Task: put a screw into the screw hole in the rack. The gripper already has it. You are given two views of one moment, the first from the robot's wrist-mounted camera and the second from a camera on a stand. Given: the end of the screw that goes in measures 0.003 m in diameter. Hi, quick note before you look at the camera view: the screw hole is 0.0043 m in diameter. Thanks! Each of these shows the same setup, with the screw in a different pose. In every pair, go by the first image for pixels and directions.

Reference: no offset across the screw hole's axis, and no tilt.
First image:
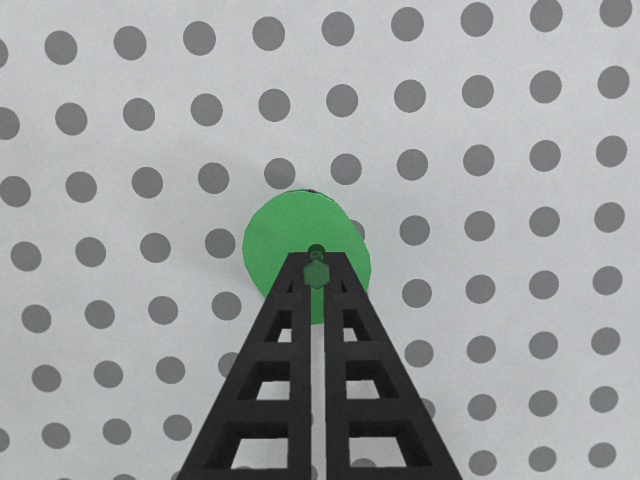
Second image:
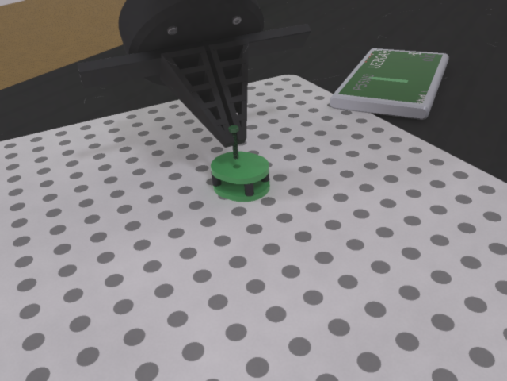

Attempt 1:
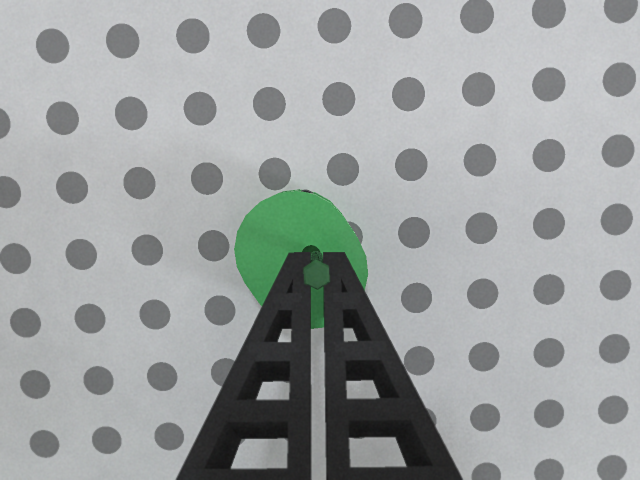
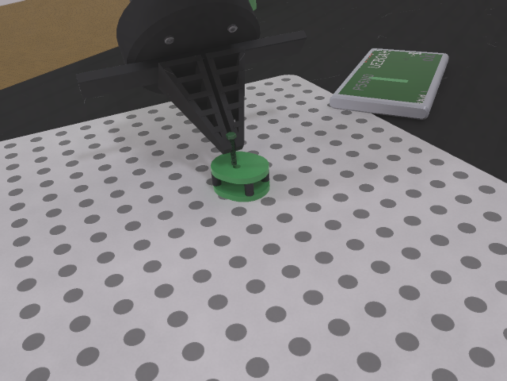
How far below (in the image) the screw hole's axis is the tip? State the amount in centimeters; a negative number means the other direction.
0.0
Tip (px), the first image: [316, 257]
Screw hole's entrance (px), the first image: [311, 254]
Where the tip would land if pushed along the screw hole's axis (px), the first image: [316, 256]

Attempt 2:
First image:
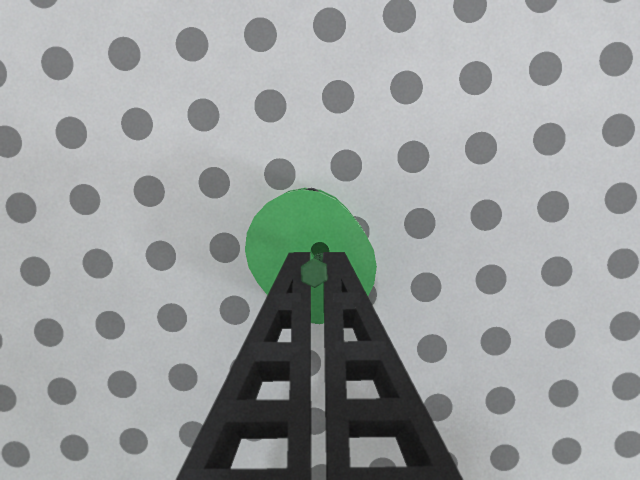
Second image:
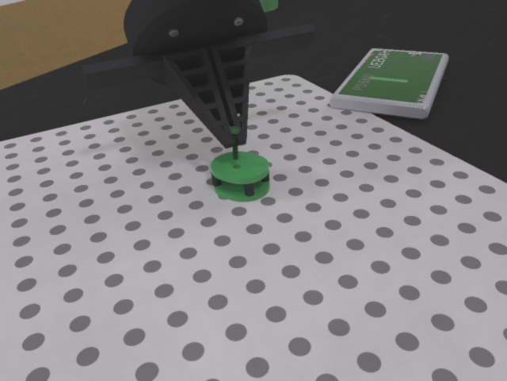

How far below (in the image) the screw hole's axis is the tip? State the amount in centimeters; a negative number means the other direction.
0.1
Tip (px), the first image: [320, 259]
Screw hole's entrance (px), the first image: [319, 251]
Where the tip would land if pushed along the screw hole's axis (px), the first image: [320, 255]

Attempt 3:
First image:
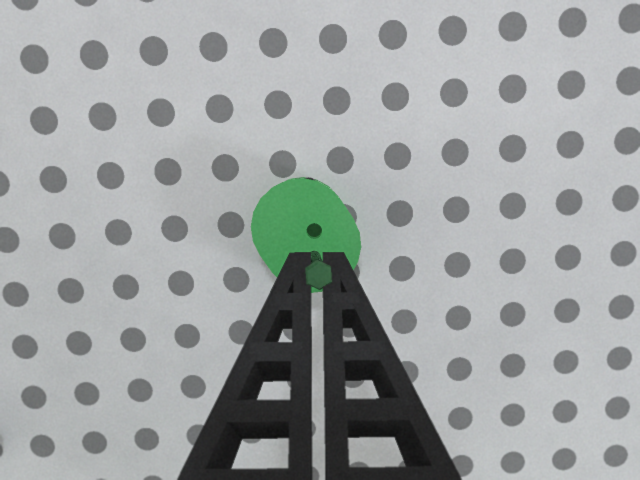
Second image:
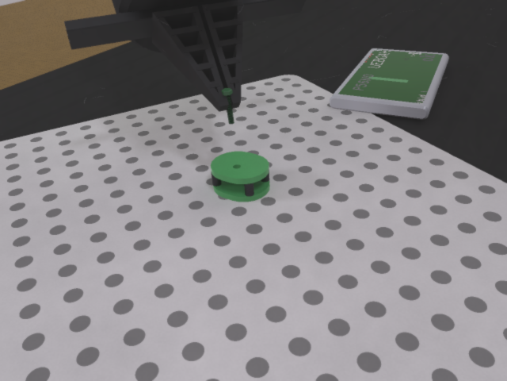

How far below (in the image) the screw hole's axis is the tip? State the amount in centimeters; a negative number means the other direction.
0.2
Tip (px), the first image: [314, 256]
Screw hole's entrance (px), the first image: [314, 231]
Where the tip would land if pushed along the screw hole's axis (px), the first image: [314, 239]

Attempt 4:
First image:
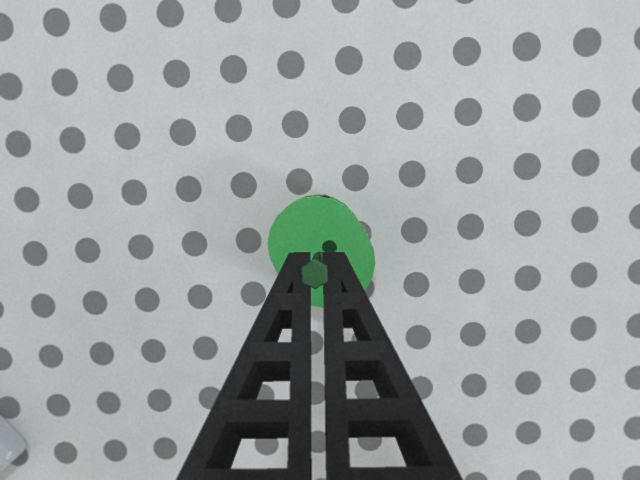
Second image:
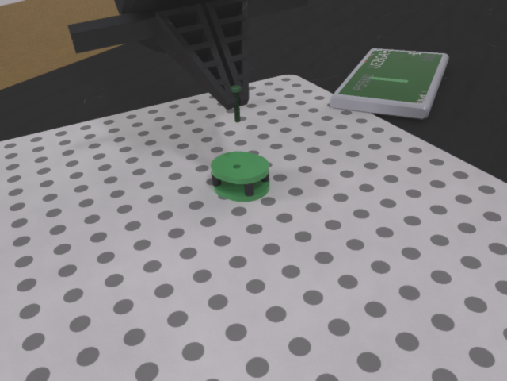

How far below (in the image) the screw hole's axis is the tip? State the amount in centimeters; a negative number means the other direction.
-0.2
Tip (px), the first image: [319, 257]
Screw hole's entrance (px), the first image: [329, 247]
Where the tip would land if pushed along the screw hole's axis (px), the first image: [322, 240]
